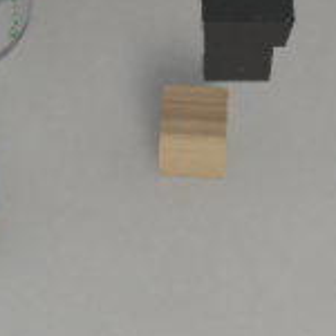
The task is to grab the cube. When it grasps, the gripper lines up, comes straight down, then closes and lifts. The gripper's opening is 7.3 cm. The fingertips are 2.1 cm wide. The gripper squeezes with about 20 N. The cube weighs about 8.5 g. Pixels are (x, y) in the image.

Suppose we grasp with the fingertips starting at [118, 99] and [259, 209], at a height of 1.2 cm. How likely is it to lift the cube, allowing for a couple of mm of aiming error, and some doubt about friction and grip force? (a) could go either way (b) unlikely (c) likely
a
